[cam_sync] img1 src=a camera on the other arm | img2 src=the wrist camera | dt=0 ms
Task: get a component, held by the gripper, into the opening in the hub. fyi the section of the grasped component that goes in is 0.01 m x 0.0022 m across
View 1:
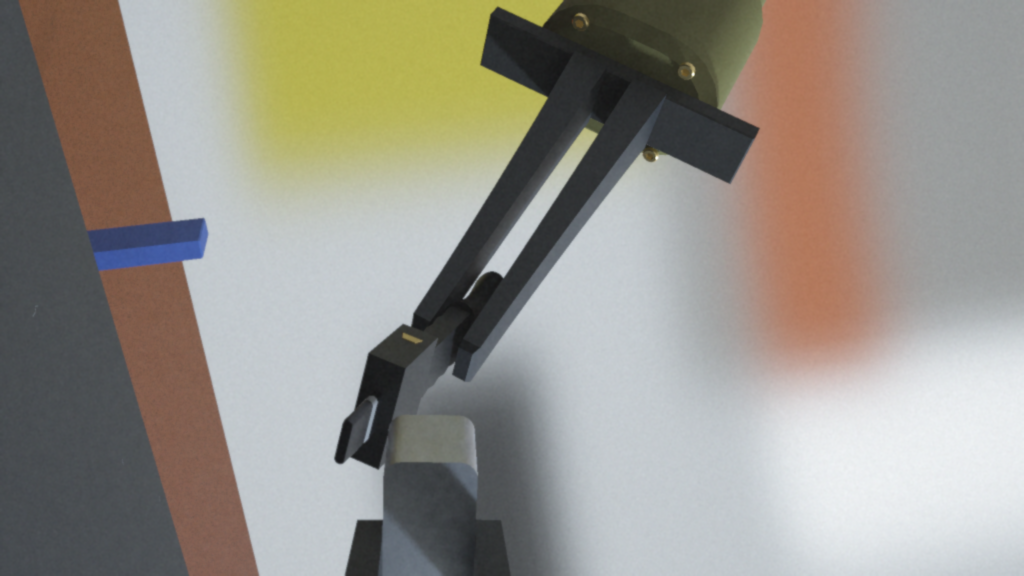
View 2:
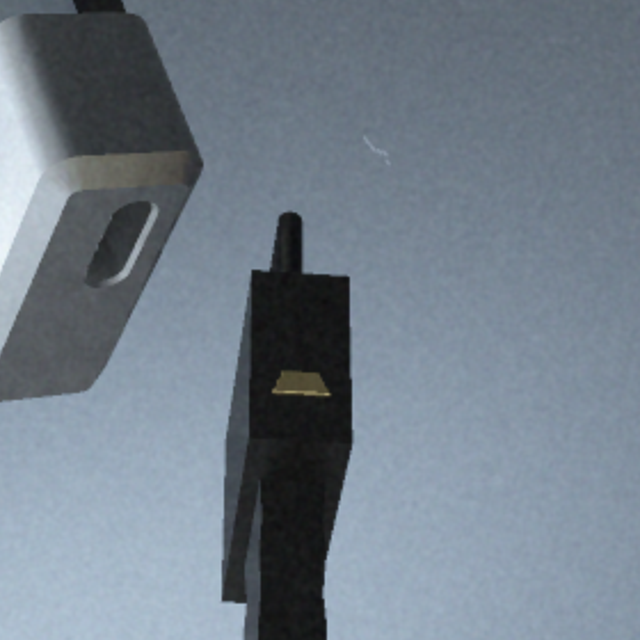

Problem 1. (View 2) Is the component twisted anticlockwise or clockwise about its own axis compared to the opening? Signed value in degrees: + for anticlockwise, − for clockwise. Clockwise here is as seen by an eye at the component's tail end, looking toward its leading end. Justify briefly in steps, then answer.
Across its leading end, its midline runs from (273,245) to (296,247)
Matched to the opening, that would run from (274,244) to (296,249)
So it's rolled about 13° anticlockwise
Answer: 13
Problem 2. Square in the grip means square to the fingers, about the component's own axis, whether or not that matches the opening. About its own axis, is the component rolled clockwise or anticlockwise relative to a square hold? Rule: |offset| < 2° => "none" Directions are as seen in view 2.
Clockwise
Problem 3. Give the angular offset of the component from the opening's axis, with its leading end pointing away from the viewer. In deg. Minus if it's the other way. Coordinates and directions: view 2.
11
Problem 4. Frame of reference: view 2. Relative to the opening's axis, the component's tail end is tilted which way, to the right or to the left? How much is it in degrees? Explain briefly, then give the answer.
Leading end at (285,246)
30 mm back along its center line: (283,534)
If it were straight, that would be at (408,535)
The difference has a component of 115.6 px to the left
At about 12.51 px/mm, that's 115.6 / 12.51 = 9.2 mm
Its tail end leans asin(9.2 / 30) = 18° that way, so its leading end points to the right
Answer: Left, 18°
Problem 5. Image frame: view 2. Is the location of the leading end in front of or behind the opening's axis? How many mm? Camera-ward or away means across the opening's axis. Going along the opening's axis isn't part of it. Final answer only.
Behind, 5.9 mm
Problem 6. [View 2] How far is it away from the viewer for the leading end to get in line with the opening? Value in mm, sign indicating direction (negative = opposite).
-5.9
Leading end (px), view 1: (343,442)
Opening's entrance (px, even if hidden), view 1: (422,460)
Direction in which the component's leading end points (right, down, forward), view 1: [-0.29, 0.30, -0.91]
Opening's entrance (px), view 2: (120,245)
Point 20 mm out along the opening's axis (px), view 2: (192,437)
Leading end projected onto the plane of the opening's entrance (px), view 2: (274,221)
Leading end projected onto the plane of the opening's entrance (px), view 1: (341,450)
